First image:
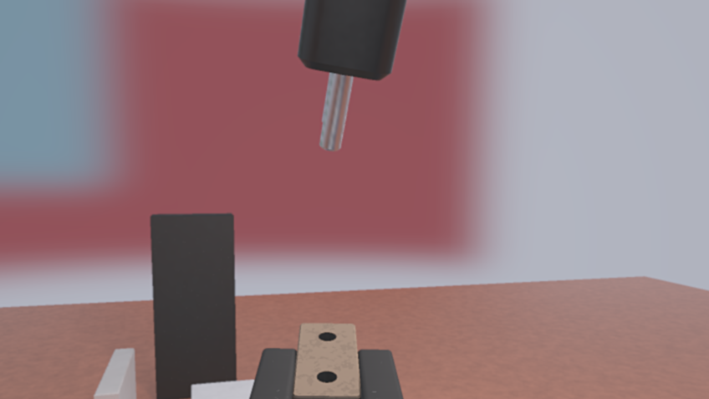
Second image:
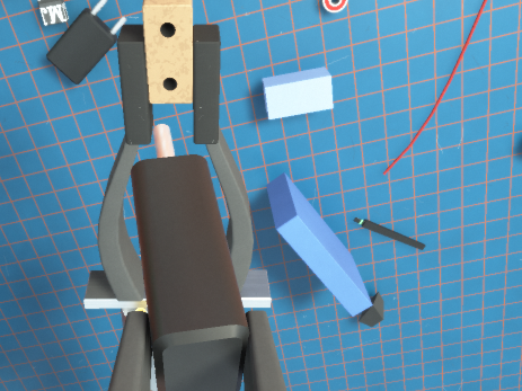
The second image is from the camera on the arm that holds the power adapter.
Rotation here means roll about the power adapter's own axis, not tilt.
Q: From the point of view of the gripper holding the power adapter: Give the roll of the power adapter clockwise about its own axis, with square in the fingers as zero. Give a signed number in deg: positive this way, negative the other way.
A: +1
